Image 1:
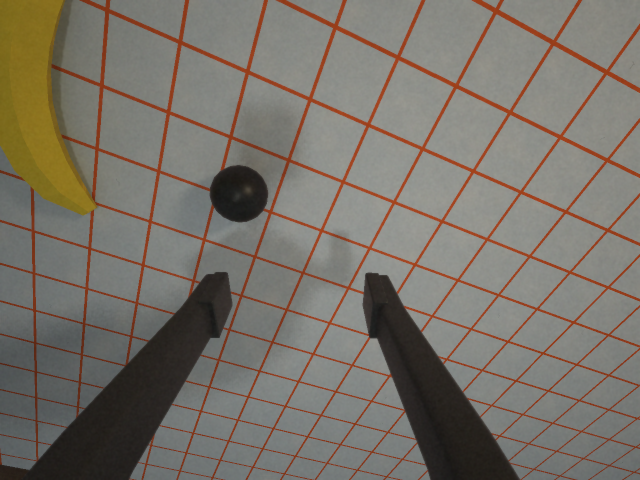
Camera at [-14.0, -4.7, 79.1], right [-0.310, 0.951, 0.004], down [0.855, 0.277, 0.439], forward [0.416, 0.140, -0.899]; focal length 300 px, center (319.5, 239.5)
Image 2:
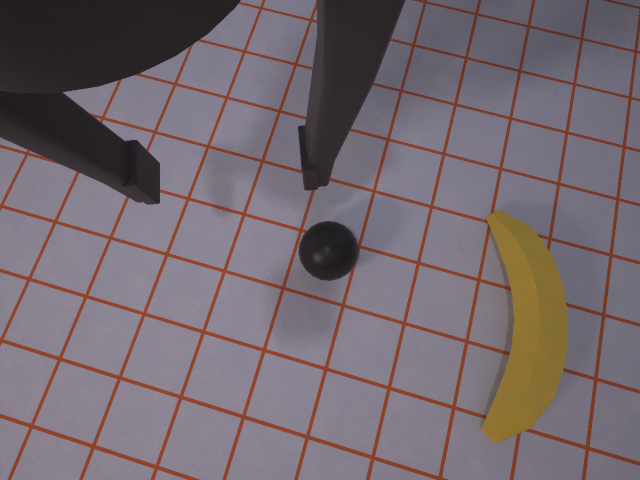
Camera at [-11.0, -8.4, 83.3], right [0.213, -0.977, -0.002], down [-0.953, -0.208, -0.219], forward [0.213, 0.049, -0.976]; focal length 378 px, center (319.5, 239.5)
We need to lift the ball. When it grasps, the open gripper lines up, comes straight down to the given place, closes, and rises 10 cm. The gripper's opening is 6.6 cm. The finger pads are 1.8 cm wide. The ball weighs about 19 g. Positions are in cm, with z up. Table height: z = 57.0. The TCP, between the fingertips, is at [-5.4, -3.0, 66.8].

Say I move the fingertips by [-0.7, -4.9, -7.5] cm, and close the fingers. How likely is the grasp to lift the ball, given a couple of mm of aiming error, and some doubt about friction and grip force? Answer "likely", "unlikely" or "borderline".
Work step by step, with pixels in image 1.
Open fingertips: [189, 198] and [286, 199]
Their height above the table: 2.3 cm
Way in: clear.
The fingers overlap it by 1.6 cm from their tips.
Width at the pads: 3.7 cm
Once gripped, the pads press on it about 10° from head-on.
Weight: about 19 g
Center of mass: [239, 194], 0.2 cm horizontally from the middle of where it's gripped
The pads can hold that.
Answer: likely

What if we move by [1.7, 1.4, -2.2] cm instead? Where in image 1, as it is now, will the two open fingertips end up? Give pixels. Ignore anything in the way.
[258, 296] and [370, 296]

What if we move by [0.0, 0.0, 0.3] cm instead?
[228, 293] and [364, 294]

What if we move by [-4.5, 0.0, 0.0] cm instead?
[250, 207] and [402, 208]

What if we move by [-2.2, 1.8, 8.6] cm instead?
[226, 464] and [532, 464]

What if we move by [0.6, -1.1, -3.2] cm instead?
[224, 260] and [335, 261]

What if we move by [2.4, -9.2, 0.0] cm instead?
[33, 280] and [169, 280]

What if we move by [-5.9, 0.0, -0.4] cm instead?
[259, 175] and [413, 176]

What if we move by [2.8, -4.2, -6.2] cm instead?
[186, 253] and [281, 253]
